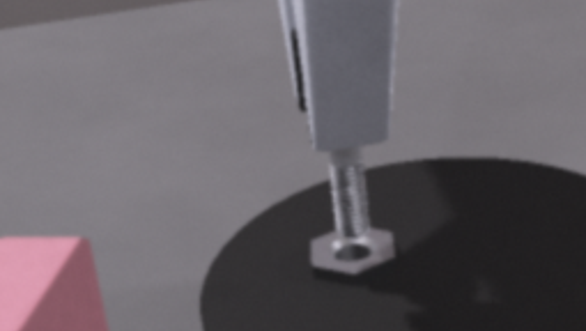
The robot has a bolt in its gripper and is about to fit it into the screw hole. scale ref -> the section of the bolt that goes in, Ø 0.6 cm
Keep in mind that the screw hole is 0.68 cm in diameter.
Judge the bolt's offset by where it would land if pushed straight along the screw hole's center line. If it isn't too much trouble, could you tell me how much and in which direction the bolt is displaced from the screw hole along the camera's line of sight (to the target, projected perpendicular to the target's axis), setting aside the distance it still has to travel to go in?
7.0 mm toward the camera
